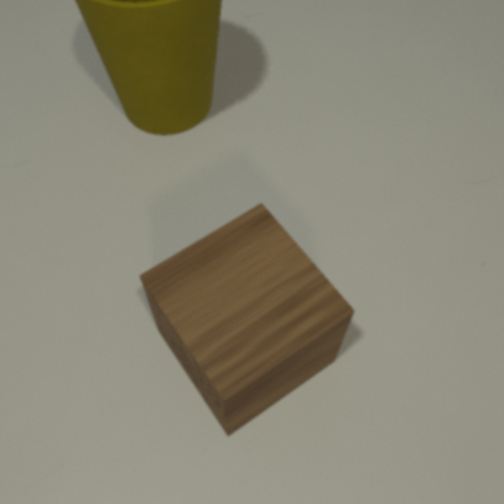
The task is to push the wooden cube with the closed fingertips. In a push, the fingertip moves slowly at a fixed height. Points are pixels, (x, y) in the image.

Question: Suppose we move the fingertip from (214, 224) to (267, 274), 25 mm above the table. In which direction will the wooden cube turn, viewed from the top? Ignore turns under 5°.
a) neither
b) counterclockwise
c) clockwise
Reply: c
